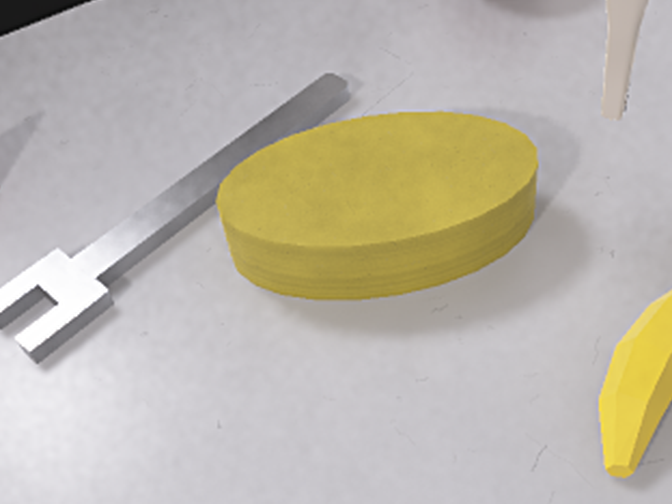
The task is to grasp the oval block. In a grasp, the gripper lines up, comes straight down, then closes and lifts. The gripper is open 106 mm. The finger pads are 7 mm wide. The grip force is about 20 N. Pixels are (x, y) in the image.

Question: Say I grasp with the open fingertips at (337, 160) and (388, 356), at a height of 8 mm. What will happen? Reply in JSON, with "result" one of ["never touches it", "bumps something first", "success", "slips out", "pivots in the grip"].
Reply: {"result": "success"}
